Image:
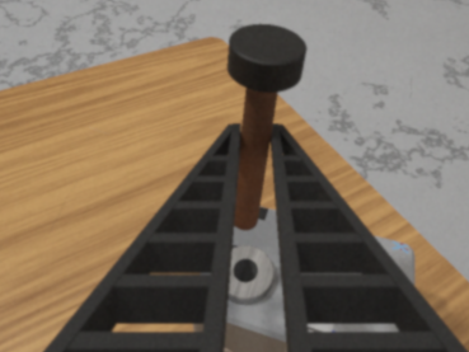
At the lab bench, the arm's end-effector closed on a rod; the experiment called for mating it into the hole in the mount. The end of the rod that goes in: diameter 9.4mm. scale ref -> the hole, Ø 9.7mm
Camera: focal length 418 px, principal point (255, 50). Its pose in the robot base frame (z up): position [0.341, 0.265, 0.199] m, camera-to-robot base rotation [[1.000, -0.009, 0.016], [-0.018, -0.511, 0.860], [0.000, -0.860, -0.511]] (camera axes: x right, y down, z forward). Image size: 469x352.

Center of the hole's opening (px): (245, 270)
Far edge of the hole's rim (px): (245, 258)
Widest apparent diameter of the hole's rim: 25 px
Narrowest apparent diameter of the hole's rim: 24 px
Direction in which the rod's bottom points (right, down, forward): [-0.10, 0.85, 0.52]
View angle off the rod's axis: 37°
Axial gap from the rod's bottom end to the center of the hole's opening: 27 mm
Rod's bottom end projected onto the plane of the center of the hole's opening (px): (245, 263)
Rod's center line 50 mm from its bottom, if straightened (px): (242, 110)

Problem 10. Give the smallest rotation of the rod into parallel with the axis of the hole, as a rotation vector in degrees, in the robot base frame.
[-1, -6, 0]

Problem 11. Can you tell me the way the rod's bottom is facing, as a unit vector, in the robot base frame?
[-0.10, 0.02, -1.00]

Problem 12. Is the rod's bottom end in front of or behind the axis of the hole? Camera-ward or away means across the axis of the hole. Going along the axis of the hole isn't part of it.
Behind

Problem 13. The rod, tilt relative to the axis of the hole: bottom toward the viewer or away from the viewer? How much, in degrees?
Away, 1°

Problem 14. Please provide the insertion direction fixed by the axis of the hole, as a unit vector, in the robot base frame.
[0.00, 0.00, -1.00]

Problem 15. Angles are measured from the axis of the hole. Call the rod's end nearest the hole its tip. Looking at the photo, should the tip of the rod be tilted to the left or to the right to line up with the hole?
To the right.

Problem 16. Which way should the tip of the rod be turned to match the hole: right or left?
Right

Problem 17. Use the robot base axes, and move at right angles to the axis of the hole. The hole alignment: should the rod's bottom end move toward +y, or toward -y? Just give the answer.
-y
